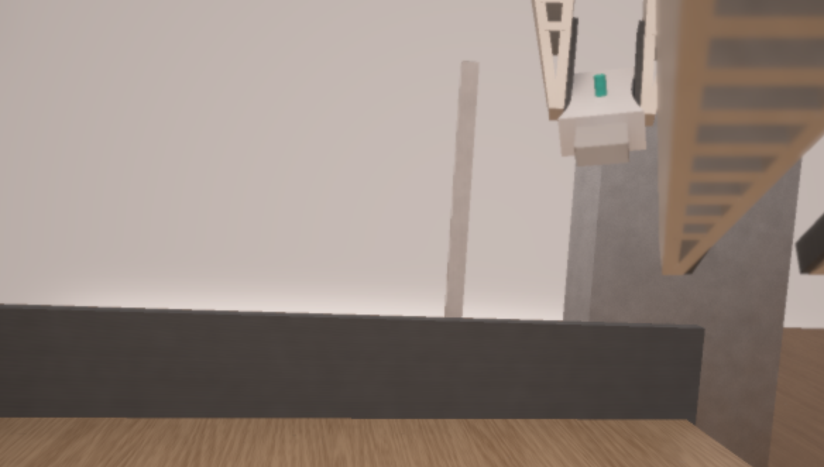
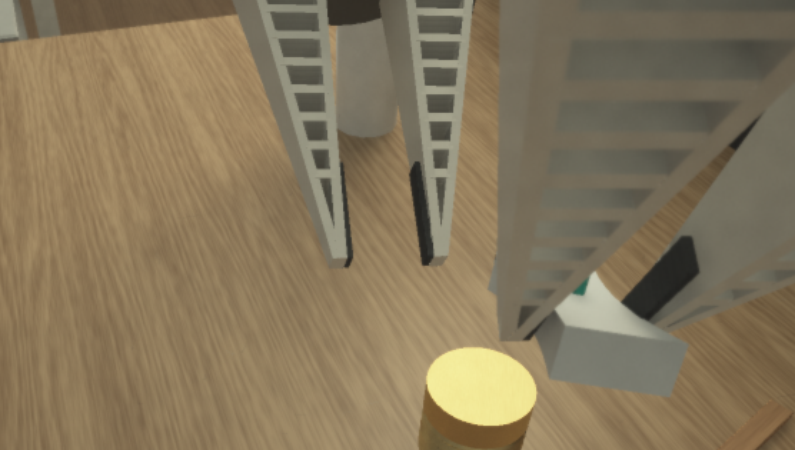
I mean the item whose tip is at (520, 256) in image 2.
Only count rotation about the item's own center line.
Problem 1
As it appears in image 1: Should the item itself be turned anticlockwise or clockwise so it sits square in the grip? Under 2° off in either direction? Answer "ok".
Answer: clockwise

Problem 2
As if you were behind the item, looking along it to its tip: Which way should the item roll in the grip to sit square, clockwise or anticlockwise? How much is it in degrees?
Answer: 9° anticlockwise

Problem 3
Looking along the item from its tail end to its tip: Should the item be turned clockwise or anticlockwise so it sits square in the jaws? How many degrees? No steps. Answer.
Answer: 9° anticlockwise

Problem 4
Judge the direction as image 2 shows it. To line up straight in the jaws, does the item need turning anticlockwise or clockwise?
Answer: anticlockwise
